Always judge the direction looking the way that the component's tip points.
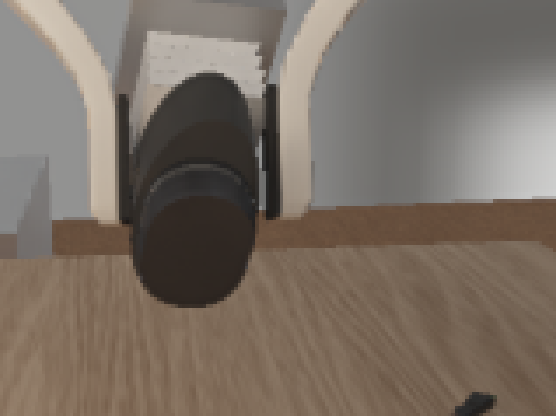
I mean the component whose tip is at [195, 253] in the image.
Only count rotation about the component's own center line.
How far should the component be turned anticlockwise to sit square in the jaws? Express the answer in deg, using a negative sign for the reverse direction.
-13
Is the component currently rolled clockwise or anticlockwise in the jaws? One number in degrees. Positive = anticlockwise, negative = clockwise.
+13
